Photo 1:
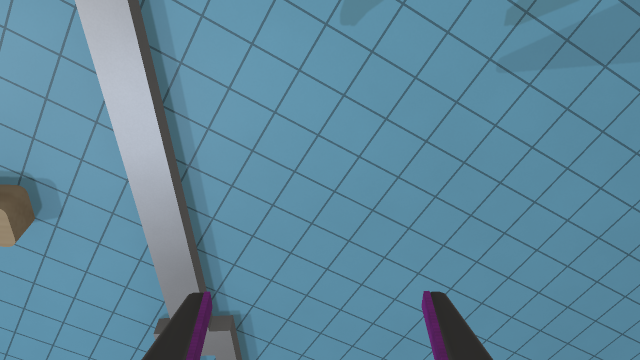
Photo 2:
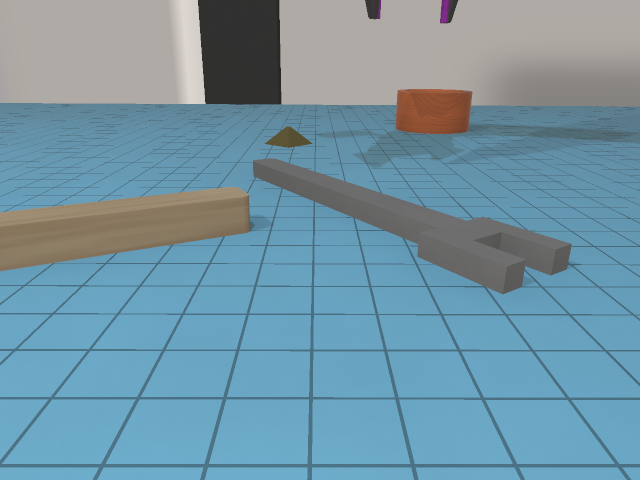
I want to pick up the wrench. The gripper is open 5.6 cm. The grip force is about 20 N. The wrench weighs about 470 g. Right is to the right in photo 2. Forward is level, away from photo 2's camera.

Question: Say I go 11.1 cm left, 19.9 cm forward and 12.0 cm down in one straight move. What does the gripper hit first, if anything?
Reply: The table
